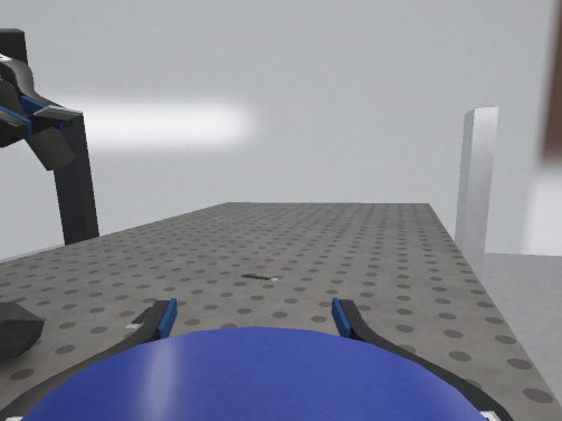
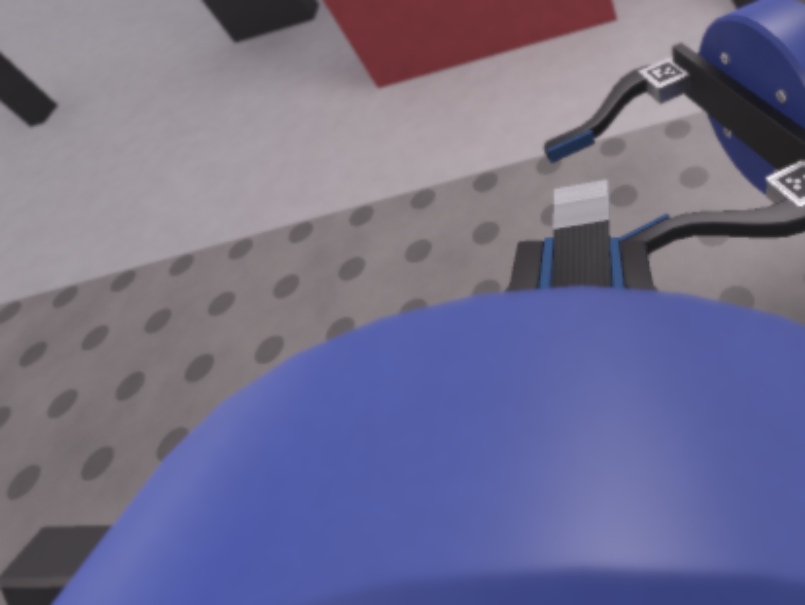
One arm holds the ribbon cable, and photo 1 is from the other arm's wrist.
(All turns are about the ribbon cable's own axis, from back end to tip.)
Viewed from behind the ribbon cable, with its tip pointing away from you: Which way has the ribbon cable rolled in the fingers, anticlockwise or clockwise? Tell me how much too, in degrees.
19° anticlockwise

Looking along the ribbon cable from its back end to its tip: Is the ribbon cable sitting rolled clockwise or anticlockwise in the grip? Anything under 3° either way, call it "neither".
Anticlockwise
